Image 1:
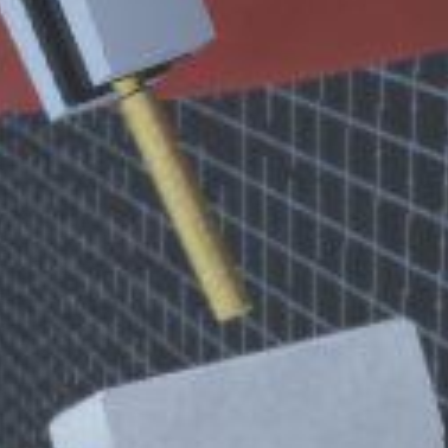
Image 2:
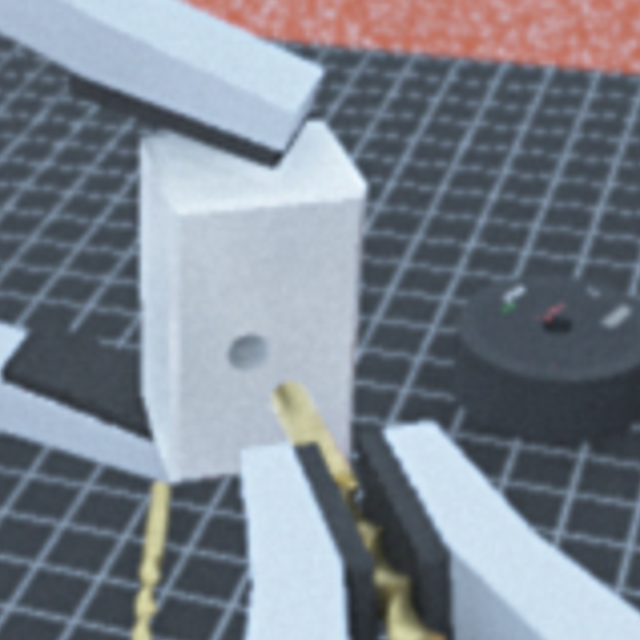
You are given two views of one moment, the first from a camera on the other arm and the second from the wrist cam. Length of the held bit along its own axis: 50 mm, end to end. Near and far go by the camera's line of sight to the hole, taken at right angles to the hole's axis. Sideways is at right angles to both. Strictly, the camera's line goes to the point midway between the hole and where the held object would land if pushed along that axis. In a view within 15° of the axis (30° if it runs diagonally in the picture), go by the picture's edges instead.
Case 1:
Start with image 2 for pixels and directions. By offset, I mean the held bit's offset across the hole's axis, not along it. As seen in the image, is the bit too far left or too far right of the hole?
Too far right
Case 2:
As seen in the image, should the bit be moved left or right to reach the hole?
Left
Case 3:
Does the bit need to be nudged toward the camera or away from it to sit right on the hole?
Toward it
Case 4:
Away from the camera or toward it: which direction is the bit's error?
Away from the camera.
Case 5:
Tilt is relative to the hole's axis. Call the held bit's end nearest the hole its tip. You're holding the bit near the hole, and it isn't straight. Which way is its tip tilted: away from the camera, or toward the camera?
away
